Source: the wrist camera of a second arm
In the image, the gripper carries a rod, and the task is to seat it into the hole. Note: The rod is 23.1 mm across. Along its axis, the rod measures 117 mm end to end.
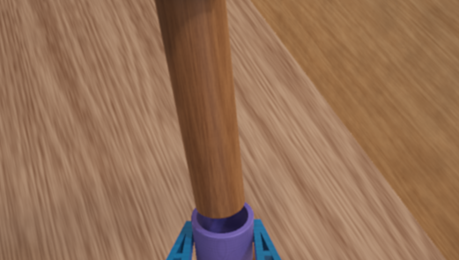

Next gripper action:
Swing the rod's back end 4° right and 4° closer to the camera, pivoting on its tip. Shift the rod 2.1 mm farther from the camera. Then push it straight in.
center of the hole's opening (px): (222, 214)
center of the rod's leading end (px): (220, 205)
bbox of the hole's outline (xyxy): [196, 198, 248, 233]
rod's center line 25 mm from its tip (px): (213, 158)
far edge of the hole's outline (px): (221, 198)
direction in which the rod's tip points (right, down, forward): [0.10, 0.82, 0.56]
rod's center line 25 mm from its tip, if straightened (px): (218, 160)
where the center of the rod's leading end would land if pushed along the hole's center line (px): (221, 217)
